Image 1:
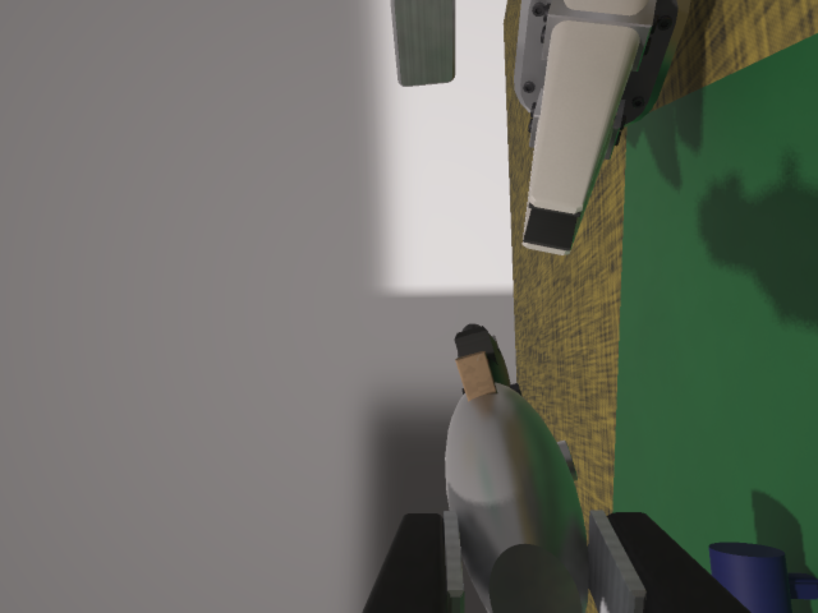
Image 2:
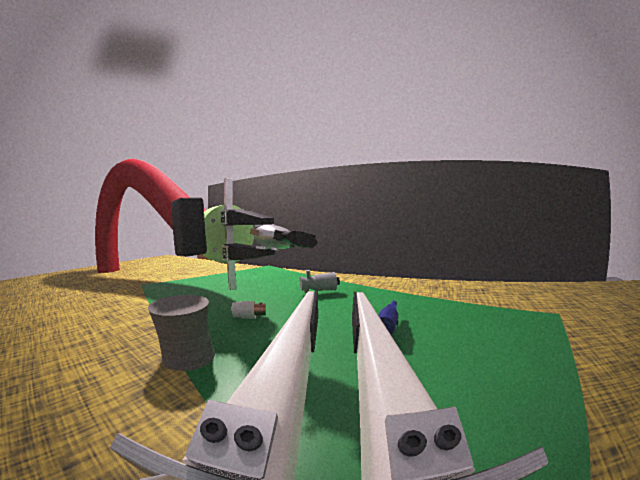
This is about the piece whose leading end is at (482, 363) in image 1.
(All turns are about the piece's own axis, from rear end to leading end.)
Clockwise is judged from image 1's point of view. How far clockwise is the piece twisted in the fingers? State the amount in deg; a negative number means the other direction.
-16

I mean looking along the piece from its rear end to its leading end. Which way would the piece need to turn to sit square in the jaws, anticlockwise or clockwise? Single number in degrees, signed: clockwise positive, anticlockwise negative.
16

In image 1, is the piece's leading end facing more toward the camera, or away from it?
away

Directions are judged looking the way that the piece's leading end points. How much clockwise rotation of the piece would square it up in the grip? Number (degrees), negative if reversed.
16

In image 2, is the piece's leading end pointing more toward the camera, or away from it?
toward
